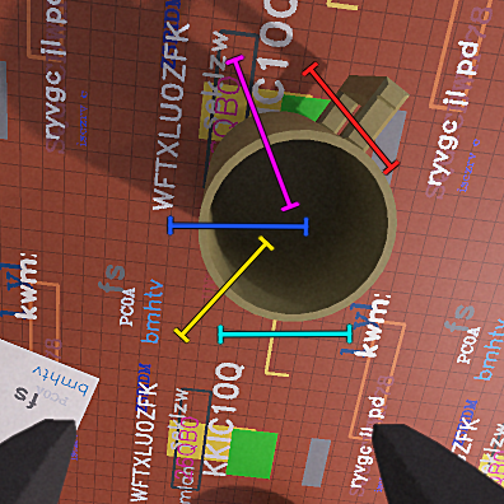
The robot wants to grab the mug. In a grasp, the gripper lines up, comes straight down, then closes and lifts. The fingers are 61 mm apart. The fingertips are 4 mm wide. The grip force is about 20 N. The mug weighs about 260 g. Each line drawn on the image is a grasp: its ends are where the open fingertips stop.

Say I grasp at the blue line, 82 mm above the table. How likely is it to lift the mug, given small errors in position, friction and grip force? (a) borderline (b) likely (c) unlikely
b
